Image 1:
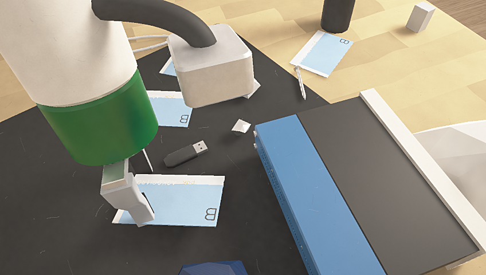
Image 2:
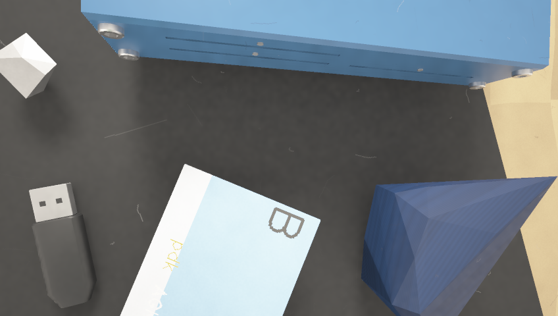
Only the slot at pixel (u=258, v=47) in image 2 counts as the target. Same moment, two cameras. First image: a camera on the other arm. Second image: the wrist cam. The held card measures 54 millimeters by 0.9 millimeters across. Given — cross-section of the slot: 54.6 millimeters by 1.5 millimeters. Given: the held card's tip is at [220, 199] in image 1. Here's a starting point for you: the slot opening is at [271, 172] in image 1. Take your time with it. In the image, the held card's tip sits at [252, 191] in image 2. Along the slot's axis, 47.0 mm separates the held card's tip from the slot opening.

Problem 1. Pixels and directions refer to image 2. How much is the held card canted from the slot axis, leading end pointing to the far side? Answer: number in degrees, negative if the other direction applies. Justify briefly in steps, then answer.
If it were straight, the held card would be seen about 96° from end-on
It's seen about 94° from end-on
Its tail end leans 96 - 94 = 2° to the near side, so its leading end points to the far side
Answer: 2
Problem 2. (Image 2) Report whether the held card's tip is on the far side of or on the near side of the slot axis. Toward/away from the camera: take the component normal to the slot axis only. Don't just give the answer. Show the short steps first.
Image 2: leading end at [252, 191], slot at [258, 47]
Image 1: leading end at [220, 199], slot at [271, 172]
Let g be the gap along the axis, d the offset away from image 2's camera, and s the offset to the right in image 2
s ≈ -1.0 mm
In image 2 it looks 50.0 mm out along the axis: 0.94 g + 0.33 d = 50.0
In image 1 it looks 9.3 mm across the axis (down is positive): 0.59 d + 0.81 s = 9.3
Solving: g = 47.2 mm, d = 17.1 mm
Answer: far side
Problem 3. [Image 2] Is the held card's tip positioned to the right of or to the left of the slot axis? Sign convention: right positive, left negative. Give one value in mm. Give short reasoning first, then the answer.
Leading end at [252, 191], slot at [258, 47]
Gap along the axis ≈ 47.0 mm
Pushed straight in, it lands at [254, 63]
Its miss has a component of 3.0 px left
Scale that way ≈ 2.96 px/mm
Offset = 3.0 / 2.96 = 1.0 mm
Answer: -1.0
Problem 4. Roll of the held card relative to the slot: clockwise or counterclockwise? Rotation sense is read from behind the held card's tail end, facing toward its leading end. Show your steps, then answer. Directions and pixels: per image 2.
Across its leading end, its midline runs from [188, 165] to [317, 218]
Matched to the slot, that would run from [185, 165] to [313, 215]
So it's rolled about 14° counterclockwise
Answer: counterclockwise
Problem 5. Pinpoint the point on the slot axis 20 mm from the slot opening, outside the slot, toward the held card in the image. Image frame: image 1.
[249, 179]
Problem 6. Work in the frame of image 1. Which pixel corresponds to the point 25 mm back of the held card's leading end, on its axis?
[192, 198]
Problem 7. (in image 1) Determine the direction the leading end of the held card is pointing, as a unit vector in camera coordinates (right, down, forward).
[1.00, 0.01, -0.09]
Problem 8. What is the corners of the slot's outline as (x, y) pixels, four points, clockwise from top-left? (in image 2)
[168, 37], [338, 54], [336, 55], [169, 38]
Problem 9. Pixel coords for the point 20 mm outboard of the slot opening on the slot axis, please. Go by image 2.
[257, 111]
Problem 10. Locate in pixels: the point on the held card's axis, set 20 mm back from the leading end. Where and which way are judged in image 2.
[231, 242]
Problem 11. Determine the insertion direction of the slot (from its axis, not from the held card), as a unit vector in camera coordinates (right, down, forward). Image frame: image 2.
[0.02, -1.00, -0.01]
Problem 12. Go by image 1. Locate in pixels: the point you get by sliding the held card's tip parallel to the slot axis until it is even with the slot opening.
[271, 183]
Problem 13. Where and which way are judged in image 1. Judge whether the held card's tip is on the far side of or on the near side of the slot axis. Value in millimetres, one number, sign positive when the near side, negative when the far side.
-14.6
